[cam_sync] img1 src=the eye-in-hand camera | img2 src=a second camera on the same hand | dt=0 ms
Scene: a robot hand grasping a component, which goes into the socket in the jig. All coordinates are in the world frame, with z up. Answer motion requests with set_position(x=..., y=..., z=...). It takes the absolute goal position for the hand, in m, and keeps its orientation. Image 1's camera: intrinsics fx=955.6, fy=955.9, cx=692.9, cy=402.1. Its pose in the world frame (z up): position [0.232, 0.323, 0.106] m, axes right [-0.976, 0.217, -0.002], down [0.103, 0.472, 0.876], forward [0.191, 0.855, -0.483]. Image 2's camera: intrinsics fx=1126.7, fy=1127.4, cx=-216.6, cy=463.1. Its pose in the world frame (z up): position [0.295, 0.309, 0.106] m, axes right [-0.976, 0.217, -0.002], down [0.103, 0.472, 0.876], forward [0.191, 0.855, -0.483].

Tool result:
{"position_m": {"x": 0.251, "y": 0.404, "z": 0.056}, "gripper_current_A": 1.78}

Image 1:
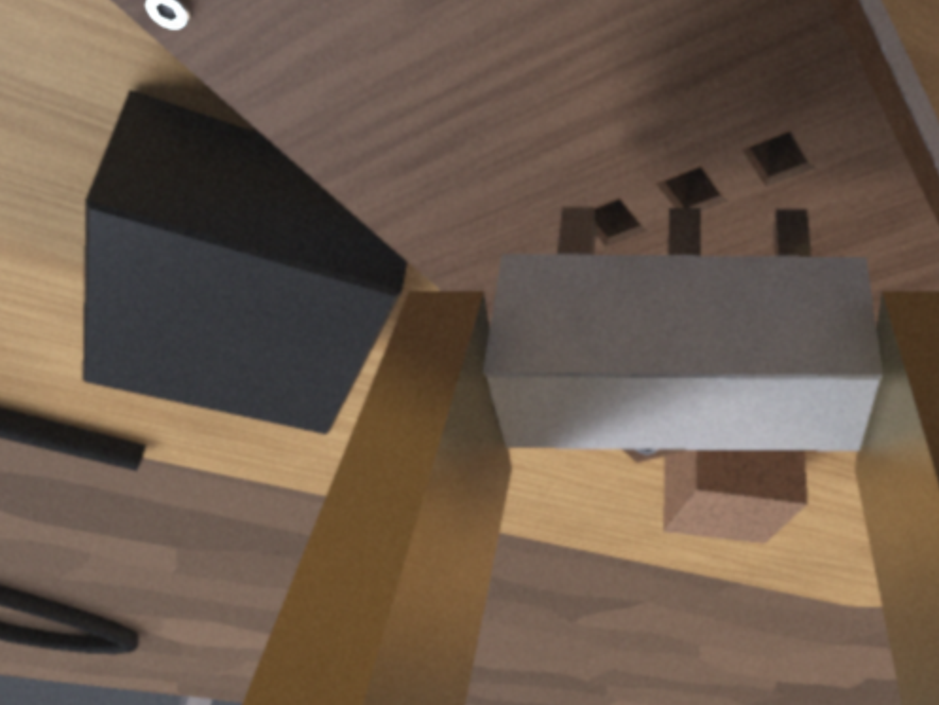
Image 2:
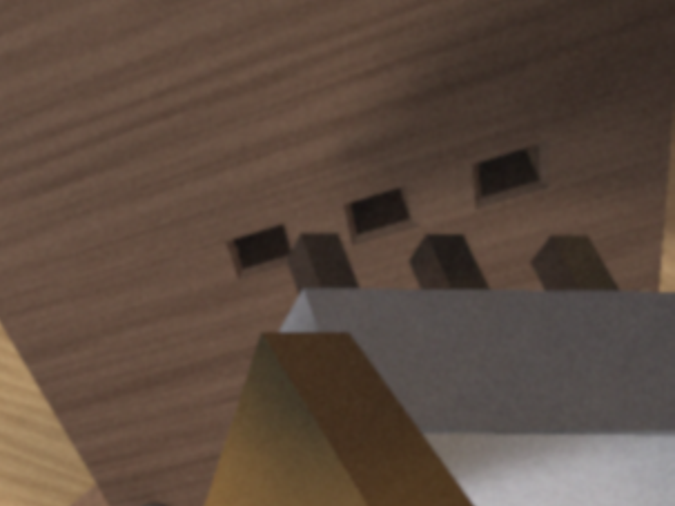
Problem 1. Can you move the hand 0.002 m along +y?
set_position(x=0.251, y=0.406, z=0.056)
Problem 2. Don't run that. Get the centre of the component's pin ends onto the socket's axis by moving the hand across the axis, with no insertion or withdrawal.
set_position(x=0.252, y=0.410, z=0.057)
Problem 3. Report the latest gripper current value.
1.78 A
